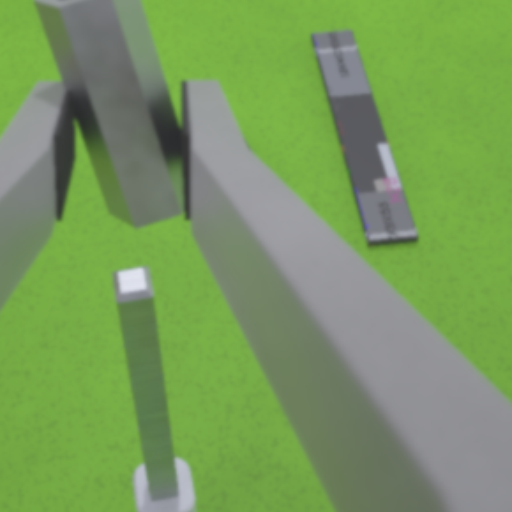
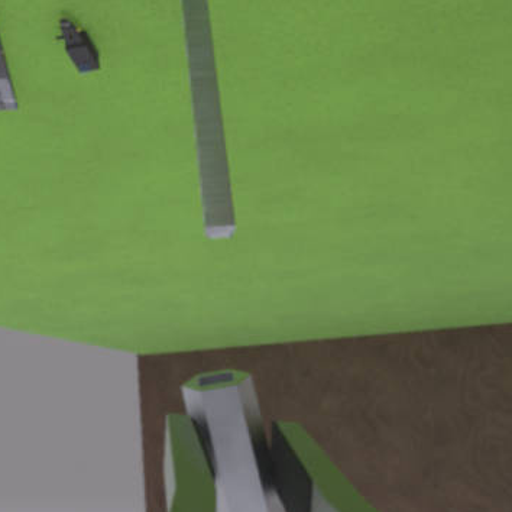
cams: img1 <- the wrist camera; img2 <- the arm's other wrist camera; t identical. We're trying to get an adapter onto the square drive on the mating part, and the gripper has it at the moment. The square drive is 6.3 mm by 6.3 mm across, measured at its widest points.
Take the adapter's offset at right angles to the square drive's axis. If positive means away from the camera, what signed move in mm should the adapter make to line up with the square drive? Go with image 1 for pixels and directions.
+9.4 mm
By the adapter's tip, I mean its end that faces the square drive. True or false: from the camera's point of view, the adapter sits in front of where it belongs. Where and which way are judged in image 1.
True
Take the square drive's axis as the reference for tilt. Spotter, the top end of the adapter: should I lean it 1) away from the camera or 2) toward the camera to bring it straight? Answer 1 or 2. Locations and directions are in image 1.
2
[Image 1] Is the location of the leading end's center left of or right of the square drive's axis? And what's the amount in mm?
Right, 5.0 mm
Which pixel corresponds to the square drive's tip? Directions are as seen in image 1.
(132, 280)
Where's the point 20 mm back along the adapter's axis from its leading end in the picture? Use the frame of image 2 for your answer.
(242, 489)
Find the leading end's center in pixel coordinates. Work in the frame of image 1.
(154, 201)
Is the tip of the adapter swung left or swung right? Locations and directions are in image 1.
It's swung right.
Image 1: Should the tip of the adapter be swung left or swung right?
It should be swung left.
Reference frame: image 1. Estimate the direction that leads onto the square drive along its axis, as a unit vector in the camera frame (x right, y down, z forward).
[0.07, 0.75, 0.65]
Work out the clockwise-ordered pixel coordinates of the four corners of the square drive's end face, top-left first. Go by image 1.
(114, 270), (145, 265), (149, 290), (118, 296)
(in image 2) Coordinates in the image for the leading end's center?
(215, 378)
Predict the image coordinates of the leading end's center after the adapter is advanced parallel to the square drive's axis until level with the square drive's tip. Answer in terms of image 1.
(168, 324)
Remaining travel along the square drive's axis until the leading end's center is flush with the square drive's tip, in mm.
30.5 mm
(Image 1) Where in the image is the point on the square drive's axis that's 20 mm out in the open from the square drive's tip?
(120, 203)
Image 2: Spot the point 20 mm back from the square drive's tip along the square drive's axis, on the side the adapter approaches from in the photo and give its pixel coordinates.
(231, 329)
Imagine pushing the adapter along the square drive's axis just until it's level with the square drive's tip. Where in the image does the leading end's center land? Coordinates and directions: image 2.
(199, 223)
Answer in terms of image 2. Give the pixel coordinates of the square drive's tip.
(220, 235)
